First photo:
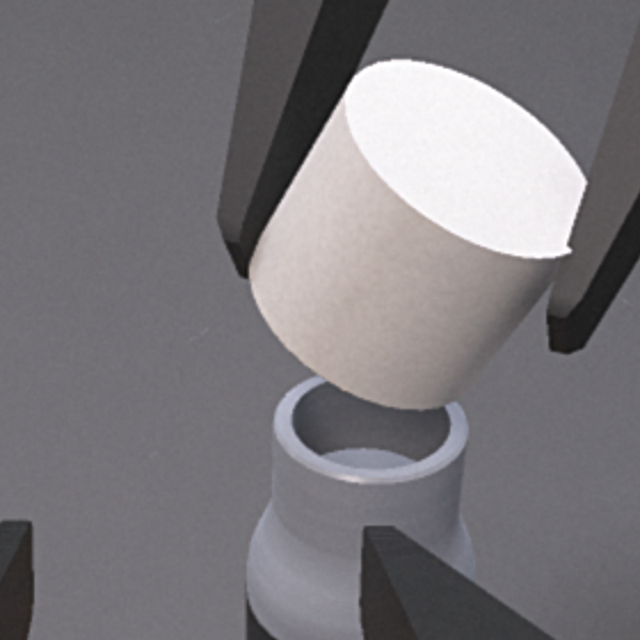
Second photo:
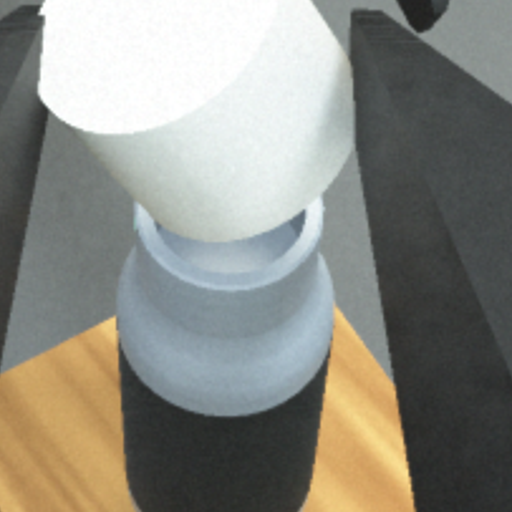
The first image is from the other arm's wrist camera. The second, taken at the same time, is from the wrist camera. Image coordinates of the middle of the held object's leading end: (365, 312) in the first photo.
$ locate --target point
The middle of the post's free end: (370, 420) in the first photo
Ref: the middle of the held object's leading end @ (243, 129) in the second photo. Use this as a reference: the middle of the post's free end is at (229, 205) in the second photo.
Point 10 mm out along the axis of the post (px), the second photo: (231, 152)

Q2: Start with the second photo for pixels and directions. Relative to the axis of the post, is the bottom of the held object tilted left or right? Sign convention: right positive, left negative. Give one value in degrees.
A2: 25

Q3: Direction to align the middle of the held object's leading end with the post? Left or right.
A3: Left

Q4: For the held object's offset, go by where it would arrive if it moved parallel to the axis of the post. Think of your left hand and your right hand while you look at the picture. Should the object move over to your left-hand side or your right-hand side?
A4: It should move over to the left-hand side.

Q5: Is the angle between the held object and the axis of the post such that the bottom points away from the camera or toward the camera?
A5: Away

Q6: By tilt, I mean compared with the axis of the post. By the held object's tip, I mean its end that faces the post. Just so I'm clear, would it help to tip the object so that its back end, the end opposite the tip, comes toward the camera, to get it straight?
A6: No
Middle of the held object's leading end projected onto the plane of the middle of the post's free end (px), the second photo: (240, 202)
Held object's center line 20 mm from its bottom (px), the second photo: (156, 19)
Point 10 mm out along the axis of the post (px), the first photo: (376, 341)
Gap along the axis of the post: 13.4 mm

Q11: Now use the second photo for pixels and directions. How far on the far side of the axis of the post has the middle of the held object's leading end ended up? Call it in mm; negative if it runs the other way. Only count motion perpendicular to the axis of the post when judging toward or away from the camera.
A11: 0.5
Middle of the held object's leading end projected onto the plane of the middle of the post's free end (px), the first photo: (358, 420)

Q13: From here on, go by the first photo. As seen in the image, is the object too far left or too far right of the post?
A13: Too far left
